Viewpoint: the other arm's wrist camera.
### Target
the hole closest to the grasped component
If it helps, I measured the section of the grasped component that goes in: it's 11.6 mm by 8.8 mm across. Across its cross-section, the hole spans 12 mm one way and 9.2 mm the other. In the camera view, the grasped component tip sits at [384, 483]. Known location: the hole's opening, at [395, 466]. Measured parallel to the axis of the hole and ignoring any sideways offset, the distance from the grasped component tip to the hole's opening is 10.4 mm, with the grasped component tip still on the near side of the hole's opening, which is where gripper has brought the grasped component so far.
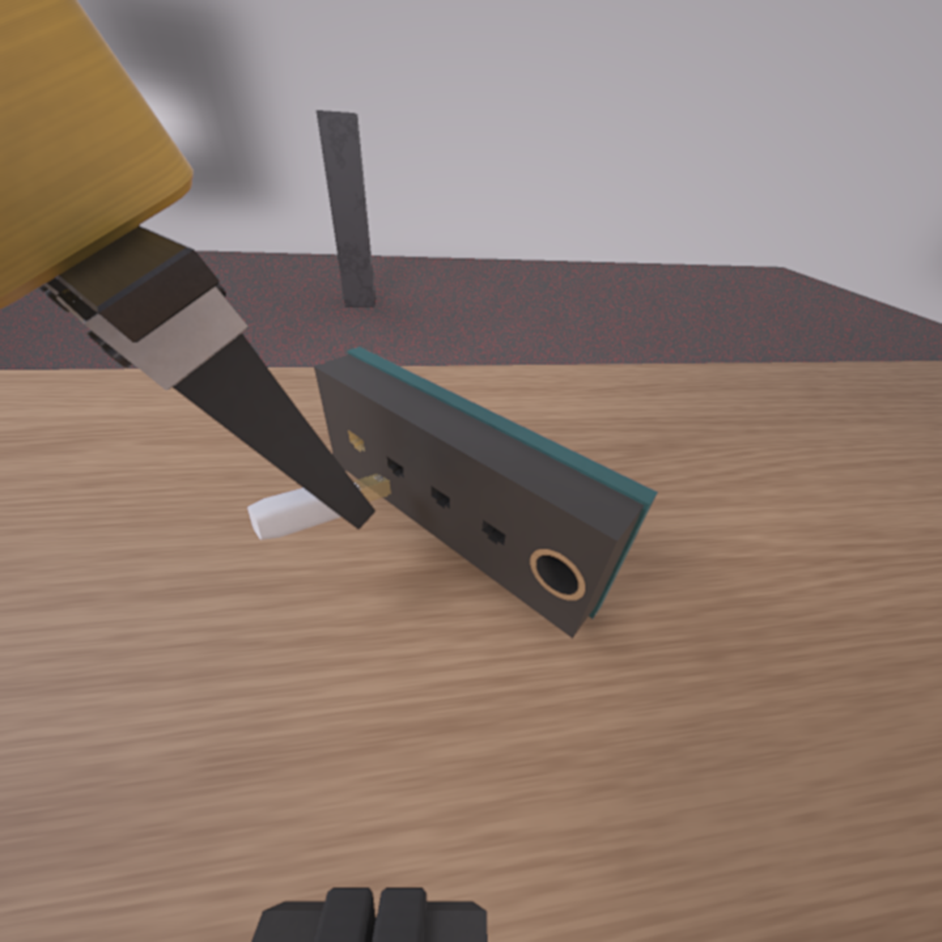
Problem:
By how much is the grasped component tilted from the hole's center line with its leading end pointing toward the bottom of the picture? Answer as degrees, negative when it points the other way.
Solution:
13.9

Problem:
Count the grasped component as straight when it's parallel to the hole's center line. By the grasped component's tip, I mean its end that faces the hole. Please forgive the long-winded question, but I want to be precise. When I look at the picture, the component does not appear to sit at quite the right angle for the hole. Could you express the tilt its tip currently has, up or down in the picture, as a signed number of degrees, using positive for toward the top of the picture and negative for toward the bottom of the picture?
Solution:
-13.9°

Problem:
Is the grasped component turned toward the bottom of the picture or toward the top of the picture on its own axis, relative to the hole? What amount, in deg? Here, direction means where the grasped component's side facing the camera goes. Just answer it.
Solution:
Up, 18.0 deg

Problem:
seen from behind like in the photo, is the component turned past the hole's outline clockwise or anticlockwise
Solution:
anticlockwise

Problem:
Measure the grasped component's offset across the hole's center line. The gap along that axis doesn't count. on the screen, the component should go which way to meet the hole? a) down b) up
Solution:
b

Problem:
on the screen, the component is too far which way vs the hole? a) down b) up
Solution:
a

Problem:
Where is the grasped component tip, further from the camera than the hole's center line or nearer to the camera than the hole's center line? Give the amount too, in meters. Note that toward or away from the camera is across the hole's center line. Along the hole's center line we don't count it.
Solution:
Nearer, 0.0018 m
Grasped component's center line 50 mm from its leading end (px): [269, 518]
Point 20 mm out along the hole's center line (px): [361, 487]
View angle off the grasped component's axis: 67.0 deg
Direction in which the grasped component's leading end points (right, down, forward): [0.77, -0.26, 0.58]
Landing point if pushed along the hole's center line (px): [401, 473]
